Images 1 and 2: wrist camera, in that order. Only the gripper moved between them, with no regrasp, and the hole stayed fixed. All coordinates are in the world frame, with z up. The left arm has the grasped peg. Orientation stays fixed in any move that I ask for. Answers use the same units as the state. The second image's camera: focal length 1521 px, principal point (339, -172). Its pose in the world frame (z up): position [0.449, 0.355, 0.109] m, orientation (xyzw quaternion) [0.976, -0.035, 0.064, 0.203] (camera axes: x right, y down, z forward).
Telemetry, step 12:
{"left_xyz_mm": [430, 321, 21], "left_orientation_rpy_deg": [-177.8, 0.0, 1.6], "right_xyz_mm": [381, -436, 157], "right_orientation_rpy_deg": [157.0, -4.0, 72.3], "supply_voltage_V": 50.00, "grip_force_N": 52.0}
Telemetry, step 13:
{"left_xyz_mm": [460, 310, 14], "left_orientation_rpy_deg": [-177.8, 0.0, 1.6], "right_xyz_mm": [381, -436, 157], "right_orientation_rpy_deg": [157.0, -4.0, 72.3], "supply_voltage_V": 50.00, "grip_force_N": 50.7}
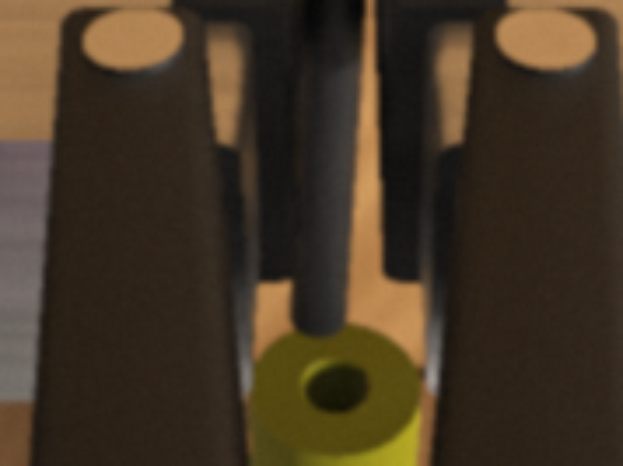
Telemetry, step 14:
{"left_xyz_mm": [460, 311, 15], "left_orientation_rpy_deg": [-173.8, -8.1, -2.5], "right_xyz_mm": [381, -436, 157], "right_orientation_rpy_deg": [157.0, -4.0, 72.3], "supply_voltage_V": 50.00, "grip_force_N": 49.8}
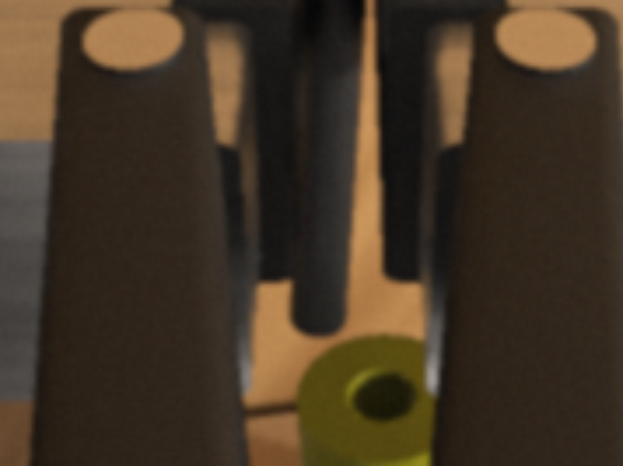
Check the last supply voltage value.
50.00 V
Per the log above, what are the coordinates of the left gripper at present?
[460, 311, 15]
